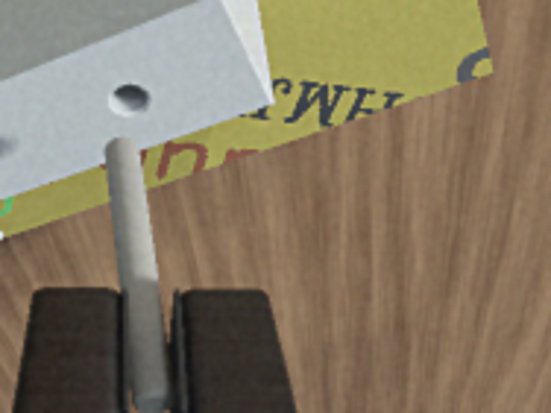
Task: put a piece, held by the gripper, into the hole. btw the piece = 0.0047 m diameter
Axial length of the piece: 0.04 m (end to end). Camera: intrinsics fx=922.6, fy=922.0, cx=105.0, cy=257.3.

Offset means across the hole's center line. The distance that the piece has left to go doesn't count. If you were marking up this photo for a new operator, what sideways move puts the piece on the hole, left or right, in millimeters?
Right, 1.2 mm
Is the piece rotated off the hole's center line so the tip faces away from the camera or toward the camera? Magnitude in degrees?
Away, 1 deg
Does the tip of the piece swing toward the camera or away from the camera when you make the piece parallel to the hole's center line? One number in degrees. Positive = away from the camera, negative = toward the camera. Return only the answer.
-1
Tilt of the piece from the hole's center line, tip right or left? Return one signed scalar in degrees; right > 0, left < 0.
-5
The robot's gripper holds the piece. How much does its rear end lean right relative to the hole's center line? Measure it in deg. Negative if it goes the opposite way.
5
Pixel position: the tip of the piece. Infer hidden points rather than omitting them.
(121, 147)
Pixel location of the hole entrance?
(129, 100)
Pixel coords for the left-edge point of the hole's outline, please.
(111, 101)
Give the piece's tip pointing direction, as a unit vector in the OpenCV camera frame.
[-0.08, -0.76, 0.65]
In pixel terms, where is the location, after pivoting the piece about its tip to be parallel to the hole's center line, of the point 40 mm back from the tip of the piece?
(125, 410)
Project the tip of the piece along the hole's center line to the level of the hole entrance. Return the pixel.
(120, 101)
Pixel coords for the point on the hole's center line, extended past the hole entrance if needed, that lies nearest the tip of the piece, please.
(130, 146)
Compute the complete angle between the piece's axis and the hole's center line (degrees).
5 deg
